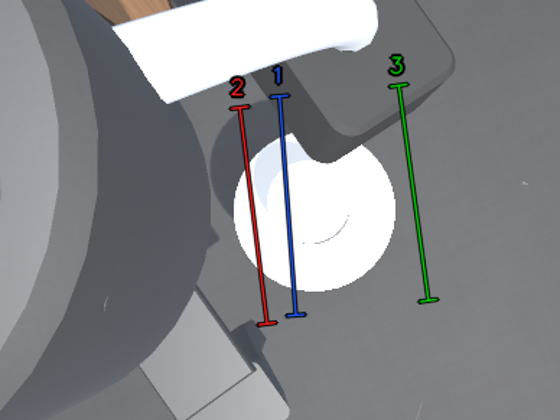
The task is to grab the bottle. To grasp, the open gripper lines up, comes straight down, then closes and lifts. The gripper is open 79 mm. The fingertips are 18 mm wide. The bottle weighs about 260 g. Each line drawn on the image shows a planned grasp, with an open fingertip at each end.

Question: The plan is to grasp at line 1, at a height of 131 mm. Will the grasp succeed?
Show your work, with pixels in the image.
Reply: Open fingertips: [279, 96] and [295, 315]
Way in: clear.
The fingers overlap it by 19 mm from their tips.
Width at the pads: 27 mm
Once gripped, the pads press on it about 5° from head-on.
Weight: about 260 g
Center of mass: [318, 216], 8 mm horizontally from the middle of where it's gripped
The pads can hold that.
Answer: Yes
